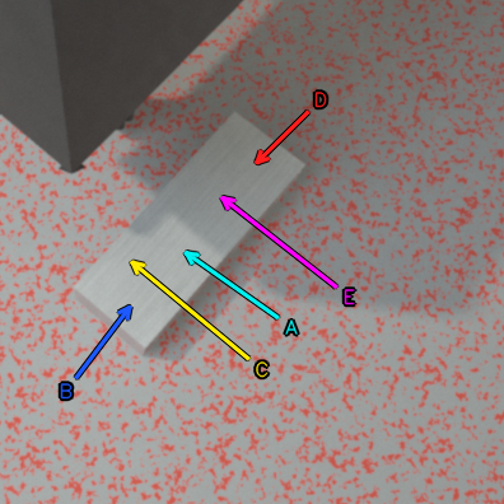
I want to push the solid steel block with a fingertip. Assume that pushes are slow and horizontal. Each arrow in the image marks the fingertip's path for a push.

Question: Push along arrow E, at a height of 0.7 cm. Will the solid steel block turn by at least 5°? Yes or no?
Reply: Yes
